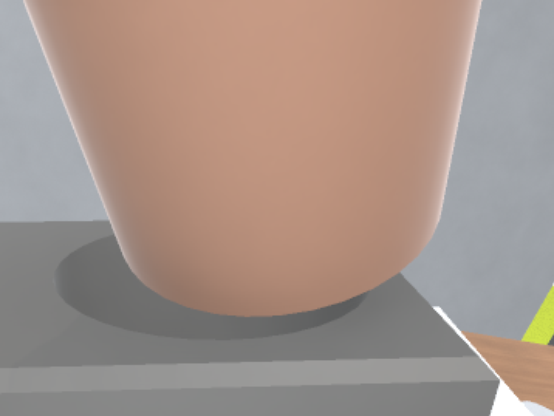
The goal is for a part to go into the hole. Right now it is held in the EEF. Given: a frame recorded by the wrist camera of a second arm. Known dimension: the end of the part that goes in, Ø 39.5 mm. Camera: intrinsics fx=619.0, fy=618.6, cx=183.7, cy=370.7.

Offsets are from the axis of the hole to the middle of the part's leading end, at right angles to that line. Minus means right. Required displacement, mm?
8 mm
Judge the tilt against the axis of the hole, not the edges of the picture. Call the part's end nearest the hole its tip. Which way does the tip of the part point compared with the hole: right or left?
Right
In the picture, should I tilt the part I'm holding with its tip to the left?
Yes
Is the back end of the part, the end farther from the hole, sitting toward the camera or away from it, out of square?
Toward the camera
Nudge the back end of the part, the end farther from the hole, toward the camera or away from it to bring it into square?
Away from it
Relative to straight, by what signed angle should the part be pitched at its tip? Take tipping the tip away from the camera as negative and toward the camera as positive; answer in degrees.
+20°
